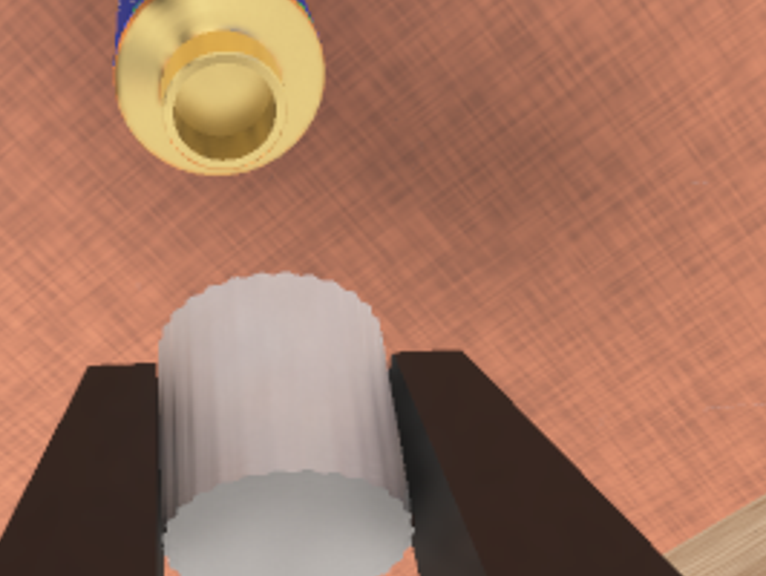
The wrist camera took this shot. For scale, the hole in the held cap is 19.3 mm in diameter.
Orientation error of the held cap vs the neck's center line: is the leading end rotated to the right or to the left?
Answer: right
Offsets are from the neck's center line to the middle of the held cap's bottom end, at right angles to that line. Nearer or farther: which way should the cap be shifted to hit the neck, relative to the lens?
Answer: Nearer
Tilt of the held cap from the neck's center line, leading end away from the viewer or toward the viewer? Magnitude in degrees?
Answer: toward, 19°
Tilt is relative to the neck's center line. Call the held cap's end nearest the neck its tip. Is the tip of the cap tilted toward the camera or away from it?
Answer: toward
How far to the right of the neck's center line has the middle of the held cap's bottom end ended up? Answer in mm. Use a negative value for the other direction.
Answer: 1.0
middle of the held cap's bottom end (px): (269, 347)
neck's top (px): (224, 112)
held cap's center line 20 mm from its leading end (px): (284, 507)
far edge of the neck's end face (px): (233, 170)
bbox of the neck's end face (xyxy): [161, 52, 287, 170]
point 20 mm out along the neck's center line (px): (233, 167)
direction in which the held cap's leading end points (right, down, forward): [-0.02, -0.73, 0.68]
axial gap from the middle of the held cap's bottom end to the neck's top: 57.4 mm
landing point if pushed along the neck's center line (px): (236, 143)
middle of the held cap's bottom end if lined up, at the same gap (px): (254, 308)
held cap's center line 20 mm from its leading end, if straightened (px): (287, 459)
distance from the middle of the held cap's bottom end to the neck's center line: 5.2 mm
